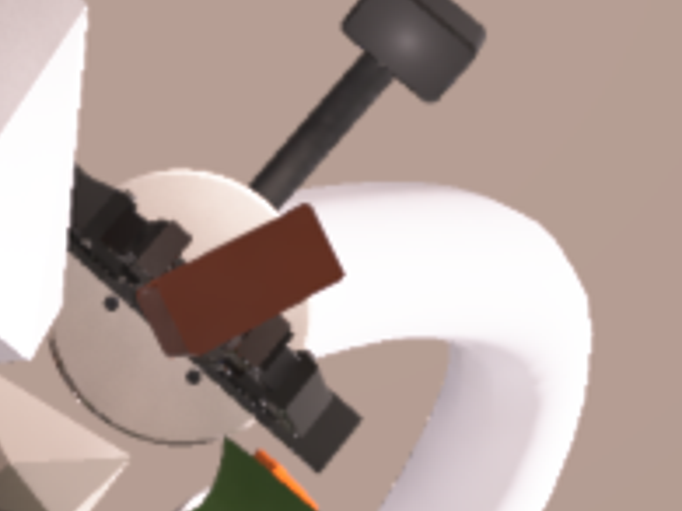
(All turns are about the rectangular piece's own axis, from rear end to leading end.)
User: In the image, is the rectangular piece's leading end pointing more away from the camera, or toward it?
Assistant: toward

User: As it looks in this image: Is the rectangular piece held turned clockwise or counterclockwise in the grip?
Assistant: clockwise

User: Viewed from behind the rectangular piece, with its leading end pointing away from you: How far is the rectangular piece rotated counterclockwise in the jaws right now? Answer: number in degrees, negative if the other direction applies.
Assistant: 23
